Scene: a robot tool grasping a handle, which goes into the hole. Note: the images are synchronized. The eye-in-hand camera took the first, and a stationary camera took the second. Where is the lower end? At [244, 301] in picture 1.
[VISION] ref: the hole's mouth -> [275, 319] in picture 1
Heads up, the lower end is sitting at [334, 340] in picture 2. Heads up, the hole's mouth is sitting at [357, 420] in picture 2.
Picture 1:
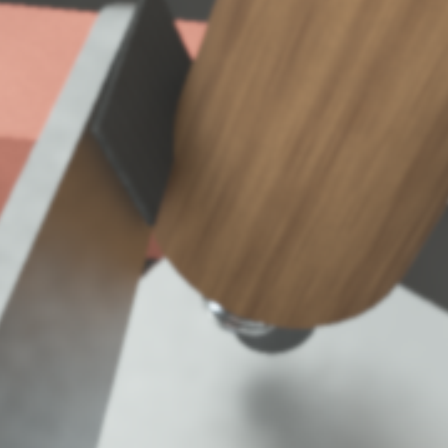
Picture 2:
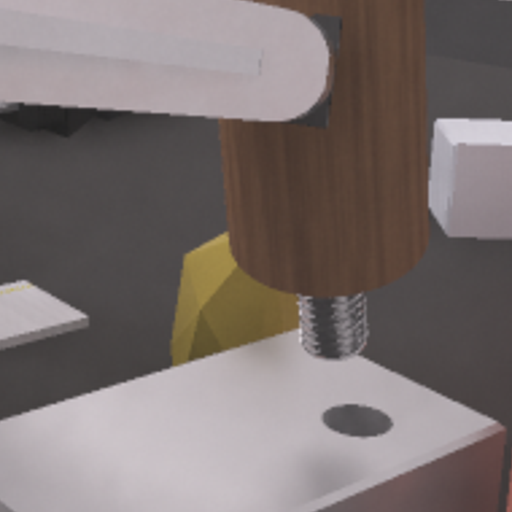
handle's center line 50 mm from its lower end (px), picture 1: [373, 37]
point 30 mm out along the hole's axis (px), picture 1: [257, 167]
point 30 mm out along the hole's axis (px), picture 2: [373, 226]
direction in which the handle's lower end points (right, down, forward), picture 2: [0.06, 0.86, 0.50]
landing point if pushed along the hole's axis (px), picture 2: [328, 408]
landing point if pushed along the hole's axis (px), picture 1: [251, 350]

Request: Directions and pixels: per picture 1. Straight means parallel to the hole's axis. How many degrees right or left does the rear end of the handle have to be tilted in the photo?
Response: 17° left.

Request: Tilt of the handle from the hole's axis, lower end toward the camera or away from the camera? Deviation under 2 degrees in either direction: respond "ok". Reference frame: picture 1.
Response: away

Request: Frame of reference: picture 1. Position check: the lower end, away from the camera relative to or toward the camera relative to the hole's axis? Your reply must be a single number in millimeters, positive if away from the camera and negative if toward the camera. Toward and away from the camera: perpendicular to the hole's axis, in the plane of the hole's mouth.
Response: -4

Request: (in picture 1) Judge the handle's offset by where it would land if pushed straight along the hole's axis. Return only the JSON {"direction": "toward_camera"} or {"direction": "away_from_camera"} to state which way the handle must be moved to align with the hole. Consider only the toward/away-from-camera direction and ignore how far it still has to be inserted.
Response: {"direction": "away_from_camera"}

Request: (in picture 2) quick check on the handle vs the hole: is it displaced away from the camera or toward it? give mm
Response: away from the camera, 3 mm

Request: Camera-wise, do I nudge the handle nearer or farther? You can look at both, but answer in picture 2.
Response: nearer
